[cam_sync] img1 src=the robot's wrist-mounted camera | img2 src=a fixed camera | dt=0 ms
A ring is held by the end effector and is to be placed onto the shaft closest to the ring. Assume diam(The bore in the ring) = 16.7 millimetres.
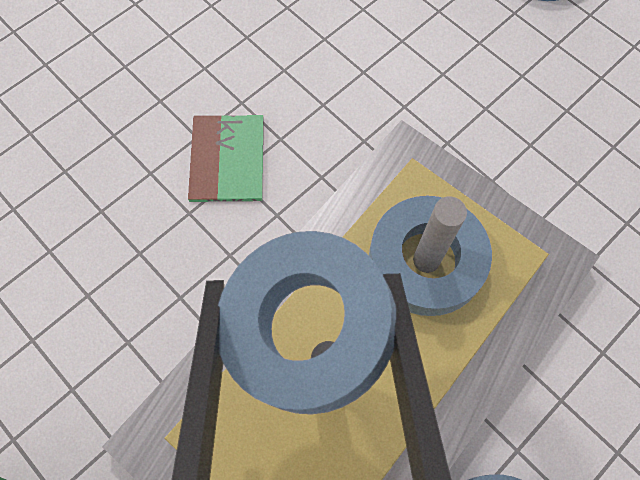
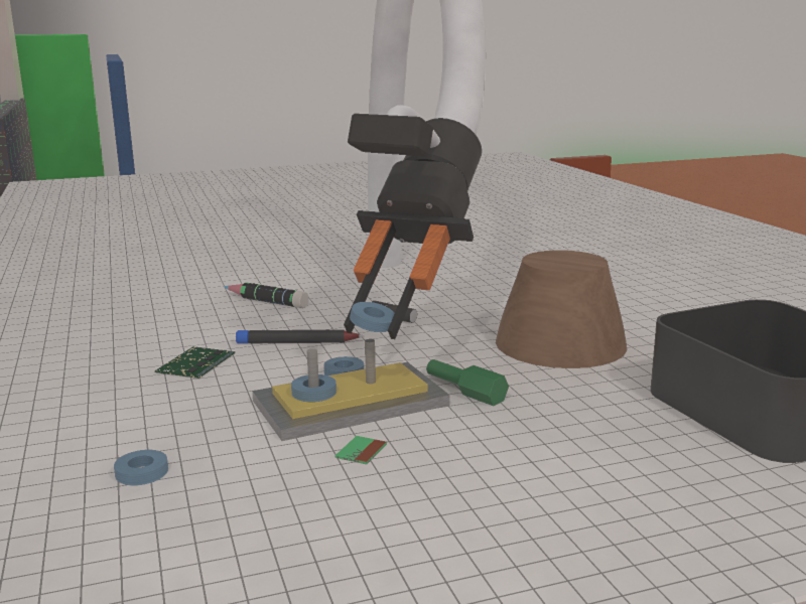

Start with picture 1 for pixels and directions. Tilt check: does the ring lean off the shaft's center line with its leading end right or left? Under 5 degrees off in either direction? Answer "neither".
right
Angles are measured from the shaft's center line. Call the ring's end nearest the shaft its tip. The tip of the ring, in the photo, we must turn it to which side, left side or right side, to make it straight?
left
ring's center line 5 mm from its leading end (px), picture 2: [373, 315]
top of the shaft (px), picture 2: [369, 340]
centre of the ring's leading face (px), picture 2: [371, 321]
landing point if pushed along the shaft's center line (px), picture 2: [372, 342]
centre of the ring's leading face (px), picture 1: [312, 325]
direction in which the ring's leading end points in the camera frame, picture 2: [-0.23, 0.89, 0.40]
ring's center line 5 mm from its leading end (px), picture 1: [305, 319]
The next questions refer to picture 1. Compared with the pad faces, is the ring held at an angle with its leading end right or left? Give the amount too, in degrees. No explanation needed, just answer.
15 degrees right
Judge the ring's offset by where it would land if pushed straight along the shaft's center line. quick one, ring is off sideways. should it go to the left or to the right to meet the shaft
to the right
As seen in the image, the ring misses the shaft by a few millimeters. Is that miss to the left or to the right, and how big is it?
To the left, 4 mm
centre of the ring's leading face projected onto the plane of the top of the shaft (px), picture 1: [311, 344]
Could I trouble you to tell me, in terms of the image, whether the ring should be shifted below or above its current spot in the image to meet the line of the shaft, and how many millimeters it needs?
Below, 3 mm
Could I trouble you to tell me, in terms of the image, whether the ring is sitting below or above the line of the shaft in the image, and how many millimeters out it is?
Above, 3 mm
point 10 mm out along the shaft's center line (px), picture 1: [329, 348]
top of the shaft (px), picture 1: [328, 358]
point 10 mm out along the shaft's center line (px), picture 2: [369, 328]
